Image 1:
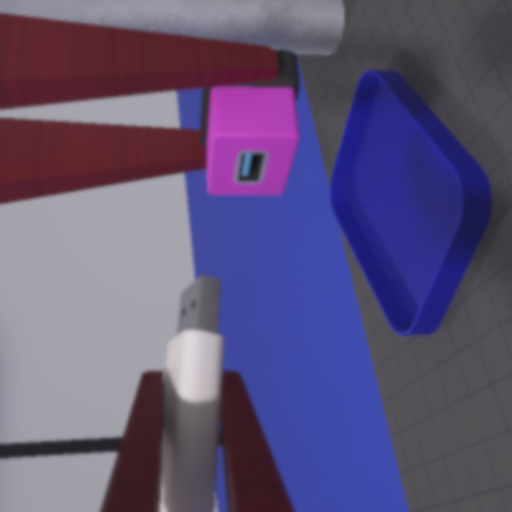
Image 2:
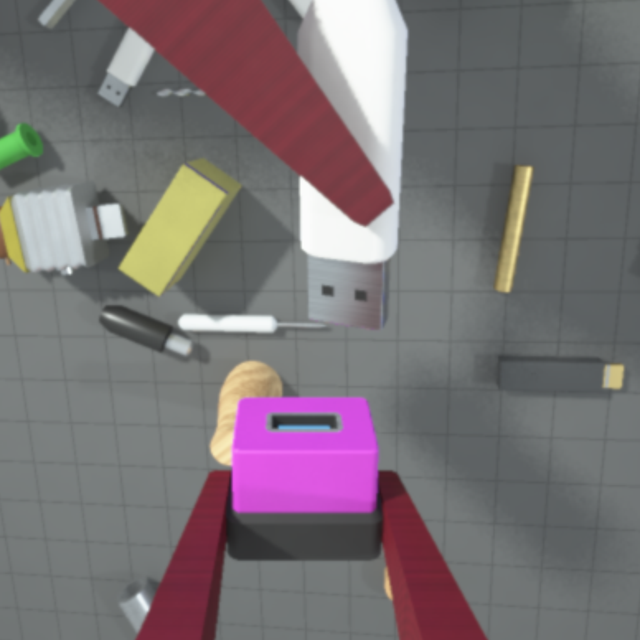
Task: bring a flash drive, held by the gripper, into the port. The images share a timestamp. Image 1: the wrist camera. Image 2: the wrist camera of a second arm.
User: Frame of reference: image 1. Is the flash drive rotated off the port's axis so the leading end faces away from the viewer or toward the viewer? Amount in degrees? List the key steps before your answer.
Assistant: Leading end at [200, 285]
30 mm back along its center line: [188, 431]
If it were straight, that would be at [202, 433]
The difference has a component of 1.0 px toward the viewer
At about 0.94 px/mm, that's 1.0 / 0.94 = 1.1 mm
Its tail end leans asin(1.1 / 30) = 2° that way, so its leading end points away from the viewer
Answer: Away, 2 degrees

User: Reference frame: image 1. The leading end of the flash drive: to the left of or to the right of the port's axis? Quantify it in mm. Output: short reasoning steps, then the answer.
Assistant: Leading end at [200, 285], port at [250, 167]
Gap along the axis ≈ 26.2 mm
Pushed straight in, it lands at [198, 181]
Its miss has a component of 52.5 px to the left
Scale that way ≈ 4.28 px/mm
Offset = 52.5 / 4.28 = 12.3 mm
Answer: Left, 12.3 mm

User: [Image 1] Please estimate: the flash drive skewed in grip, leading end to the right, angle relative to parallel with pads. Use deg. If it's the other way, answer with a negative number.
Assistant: 5

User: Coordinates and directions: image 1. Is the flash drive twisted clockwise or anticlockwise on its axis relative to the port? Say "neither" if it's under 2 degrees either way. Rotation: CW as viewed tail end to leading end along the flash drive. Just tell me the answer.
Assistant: Clockwise

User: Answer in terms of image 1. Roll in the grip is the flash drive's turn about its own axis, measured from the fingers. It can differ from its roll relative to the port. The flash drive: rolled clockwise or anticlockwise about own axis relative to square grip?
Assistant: Clockwise

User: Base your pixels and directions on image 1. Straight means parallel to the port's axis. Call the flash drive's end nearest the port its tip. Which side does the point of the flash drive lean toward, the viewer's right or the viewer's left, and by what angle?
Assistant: The viewer's right, 5°

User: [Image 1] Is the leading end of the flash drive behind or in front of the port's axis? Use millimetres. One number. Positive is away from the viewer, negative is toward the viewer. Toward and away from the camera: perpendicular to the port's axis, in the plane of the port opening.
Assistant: 5.4

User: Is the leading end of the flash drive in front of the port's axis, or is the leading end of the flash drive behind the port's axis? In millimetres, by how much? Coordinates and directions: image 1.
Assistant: Behind, 5.4 mm
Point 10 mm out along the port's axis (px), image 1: [253, 206]
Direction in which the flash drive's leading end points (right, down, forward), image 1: [0.09, -0.83, 0.55]
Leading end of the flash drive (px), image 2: [347, 319]
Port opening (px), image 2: [304, 422]
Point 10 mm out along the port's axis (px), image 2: [304, 374]
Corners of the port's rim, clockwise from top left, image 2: [271, 414], [336, 414], [338, 429], [270, 429]
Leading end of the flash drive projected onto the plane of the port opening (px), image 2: [343, 459]

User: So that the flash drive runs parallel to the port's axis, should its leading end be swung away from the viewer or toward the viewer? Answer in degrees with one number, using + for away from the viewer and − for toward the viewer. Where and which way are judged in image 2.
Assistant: -5
